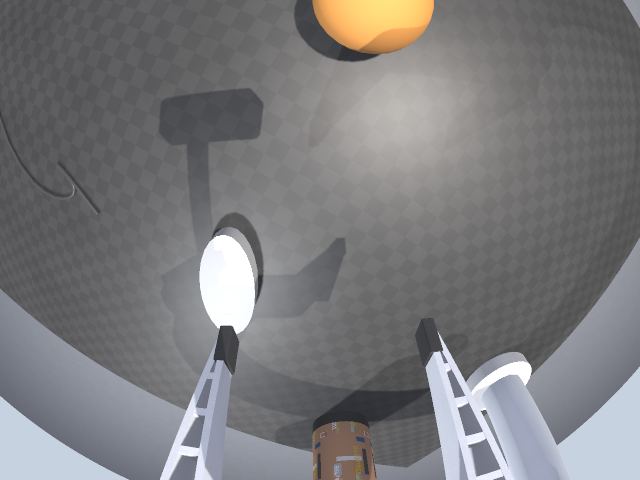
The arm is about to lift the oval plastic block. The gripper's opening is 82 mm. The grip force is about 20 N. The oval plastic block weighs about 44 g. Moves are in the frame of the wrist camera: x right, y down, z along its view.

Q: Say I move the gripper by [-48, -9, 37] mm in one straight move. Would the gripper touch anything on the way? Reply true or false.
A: false
